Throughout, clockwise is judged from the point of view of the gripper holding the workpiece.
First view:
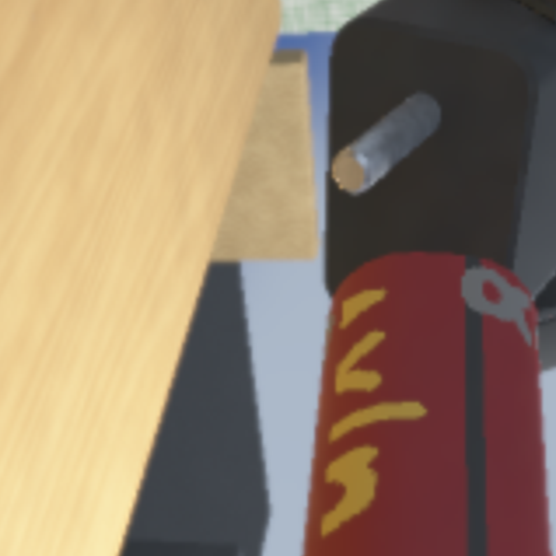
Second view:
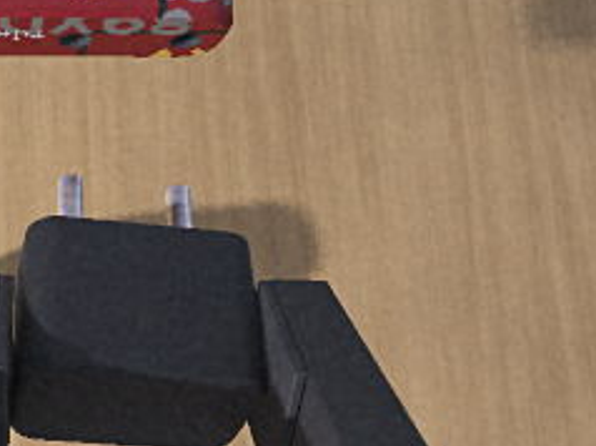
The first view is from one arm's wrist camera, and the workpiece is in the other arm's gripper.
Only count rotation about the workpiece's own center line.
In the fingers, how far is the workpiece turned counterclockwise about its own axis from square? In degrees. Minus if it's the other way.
-7
